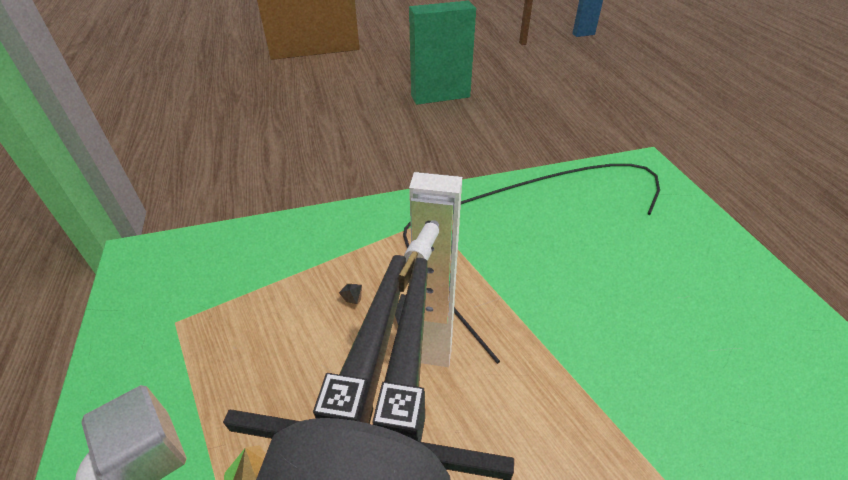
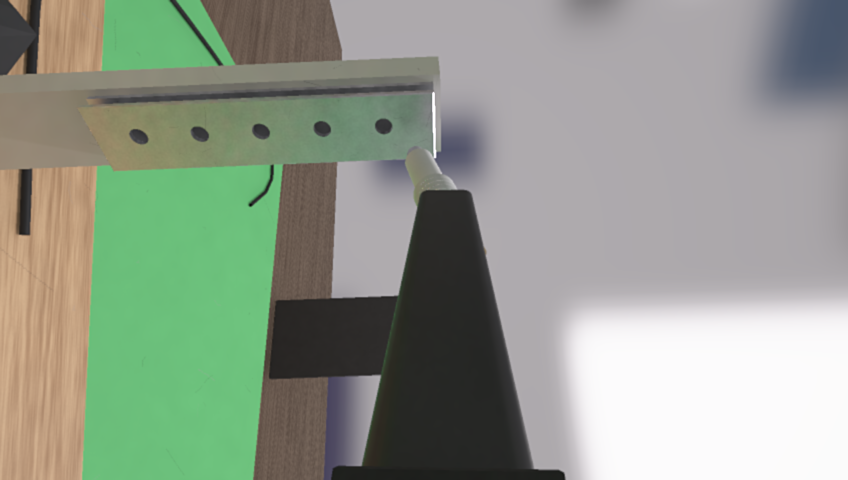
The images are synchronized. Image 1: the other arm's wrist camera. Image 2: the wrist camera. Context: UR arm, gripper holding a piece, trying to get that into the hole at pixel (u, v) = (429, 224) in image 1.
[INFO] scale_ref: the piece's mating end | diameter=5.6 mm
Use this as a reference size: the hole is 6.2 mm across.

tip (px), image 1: (434, 224)
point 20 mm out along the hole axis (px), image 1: (424, 246)
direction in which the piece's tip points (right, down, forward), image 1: [0.28, -0.50, 0.82]
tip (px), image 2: (415, 153)
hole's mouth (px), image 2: (383, 126)
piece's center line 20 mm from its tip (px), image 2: (428, 180)
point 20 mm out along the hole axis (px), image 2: (380, 157)
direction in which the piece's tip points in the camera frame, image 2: [-0.21, -0.56, 0.80]
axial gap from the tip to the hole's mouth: 11.0 mm
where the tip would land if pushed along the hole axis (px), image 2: (414, 136)
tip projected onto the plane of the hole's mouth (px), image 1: (437, 212)
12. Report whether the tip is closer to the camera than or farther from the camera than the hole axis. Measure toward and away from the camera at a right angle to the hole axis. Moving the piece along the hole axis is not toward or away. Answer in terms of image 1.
closer
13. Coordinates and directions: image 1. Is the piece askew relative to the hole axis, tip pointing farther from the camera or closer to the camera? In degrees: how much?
farther, 10°
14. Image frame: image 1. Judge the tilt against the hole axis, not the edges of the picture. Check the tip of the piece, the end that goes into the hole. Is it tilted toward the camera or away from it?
Away from it
